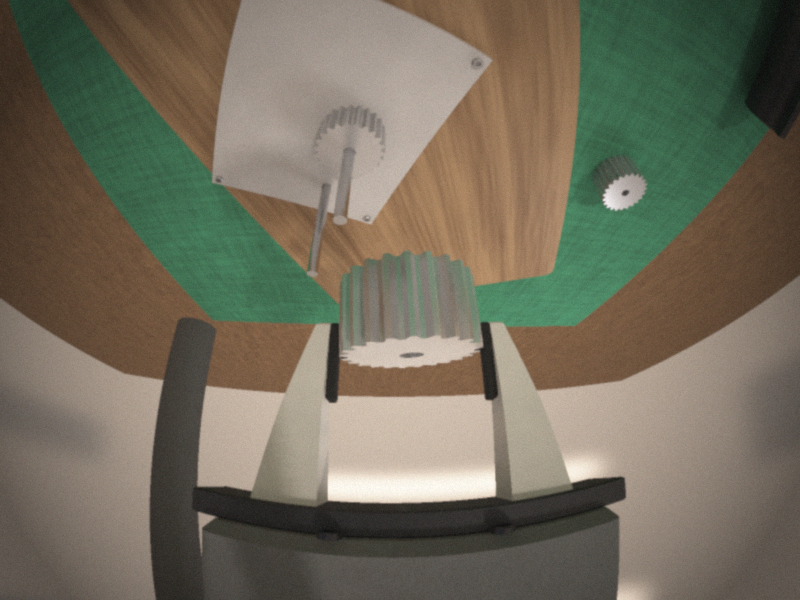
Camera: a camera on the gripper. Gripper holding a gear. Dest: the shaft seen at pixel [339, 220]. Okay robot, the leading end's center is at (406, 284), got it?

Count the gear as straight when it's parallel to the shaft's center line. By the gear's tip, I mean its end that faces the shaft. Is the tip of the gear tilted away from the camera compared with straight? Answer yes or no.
no

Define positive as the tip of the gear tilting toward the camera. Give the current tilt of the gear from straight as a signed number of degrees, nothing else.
6

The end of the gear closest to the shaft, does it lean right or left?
It leans left.

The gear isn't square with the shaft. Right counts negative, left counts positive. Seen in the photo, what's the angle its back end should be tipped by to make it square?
3°

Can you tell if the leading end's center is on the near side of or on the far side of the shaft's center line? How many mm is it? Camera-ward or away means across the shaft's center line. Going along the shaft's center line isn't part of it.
near side, 24 mm

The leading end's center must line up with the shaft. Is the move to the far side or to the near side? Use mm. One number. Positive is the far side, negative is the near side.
24
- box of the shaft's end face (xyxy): [332, 215, 347, 224]
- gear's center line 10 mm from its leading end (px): (409, 319)
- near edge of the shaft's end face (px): (339, 215)
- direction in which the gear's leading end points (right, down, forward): [-0.05, -0.93, 0.37]
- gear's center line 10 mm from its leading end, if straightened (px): (407, 317)
